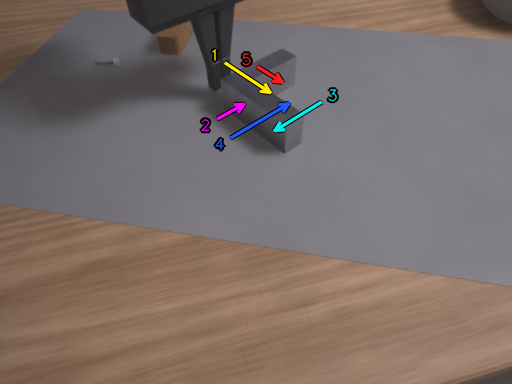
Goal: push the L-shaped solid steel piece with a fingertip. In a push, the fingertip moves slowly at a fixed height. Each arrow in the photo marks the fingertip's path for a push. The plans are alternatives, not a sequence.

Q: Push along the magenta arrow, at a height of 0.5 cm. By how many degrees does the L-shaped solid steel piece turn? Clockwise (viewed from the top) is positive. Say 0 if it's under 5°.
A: 22

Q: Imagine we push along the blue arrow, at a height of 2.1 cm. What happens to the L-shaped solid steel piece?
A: It slides, and turns counterclockwise by about 35° (seen from above).
